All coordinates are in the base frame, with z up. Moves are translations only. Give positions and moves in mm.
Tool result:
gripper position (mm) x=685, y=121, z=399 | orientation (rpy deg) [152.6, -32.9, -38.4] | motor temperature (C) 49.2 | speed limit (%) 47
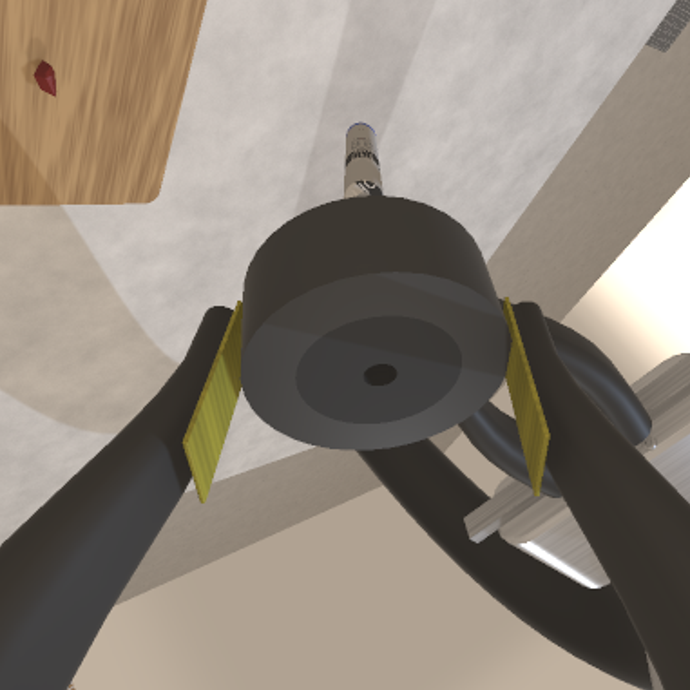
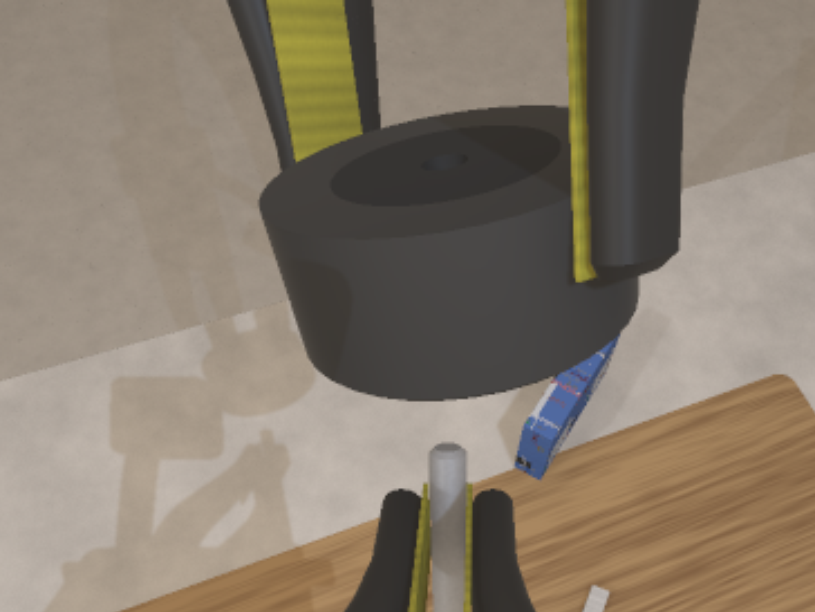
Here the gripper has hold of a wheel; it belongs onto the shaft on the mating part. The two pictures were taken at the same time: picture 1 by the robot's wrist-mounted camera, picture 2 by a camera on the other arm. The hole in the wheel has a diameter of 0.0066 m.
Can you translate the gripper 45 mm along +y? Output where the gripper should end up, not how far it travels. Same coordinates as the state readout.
x=685, y=166, z=399
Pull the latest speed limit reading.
47%
